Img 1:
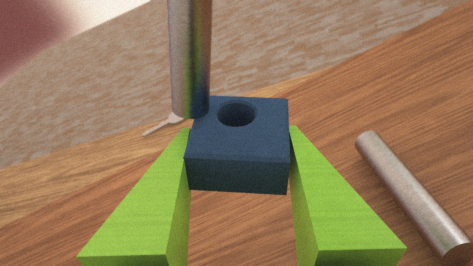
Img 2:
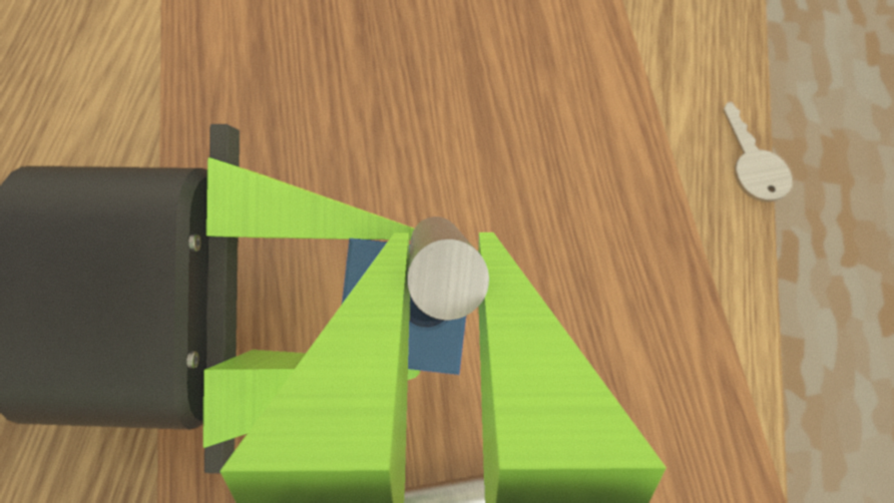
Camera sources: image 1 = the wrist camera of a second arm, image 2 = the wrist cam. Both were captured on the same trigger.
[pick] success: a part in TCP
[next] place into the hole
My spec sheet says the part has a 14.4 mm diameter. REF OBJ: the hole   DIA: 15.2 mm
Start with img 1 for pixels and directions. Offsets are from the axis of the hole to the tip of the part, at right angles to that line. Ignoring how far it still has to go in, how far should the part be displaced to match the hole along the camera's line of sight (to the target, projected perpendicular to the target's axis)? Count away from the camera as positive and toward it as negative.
-3.8 mm
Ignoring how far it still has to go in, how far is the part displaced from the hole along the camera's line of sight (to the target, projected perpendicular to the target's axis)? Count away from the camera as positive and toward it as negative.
+3.8 mm
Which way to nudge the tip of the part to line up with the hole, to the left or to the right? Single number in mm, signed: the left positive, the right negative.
-17.4
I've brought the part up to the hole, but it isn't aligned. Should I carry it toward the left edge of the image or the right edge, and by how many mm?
The right edge, 17.4 mm
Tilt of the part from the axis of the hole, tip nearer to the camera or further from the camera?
nearer
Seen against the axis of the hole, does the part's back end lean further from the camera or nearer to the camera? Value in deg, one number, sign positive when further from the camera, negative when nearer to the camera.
2
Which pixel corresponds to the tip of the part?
(190, 108)
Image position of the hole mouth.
(236, 112)
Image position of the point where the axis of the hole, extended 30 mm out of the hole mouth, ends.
(234, 41)
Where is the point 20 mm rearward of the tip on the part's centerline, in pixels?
(190, 61)
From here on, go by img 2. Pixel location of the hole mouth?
(426, 302)
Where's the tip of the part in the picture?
(435, 241)
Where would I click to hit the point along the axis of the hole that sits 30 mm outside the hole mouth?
(423, 312)
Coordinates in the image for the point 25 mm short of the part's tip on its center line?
(438, 250)
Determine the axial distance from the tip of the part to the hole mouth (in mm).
0.8
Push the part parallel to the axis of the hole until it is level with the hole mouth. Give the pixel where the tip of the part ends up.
(435, 241)
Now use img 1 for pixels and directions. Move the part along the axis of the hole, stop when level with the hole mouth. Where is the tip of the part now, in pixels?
(190, 109)
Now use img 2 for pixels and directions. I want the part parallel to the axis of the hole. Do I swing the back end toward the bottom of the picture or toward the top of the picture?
up
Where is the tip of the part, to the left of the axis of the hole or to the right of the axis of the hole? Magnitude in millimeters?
2.7 mm right
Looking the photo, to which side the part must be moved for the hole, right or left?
Left
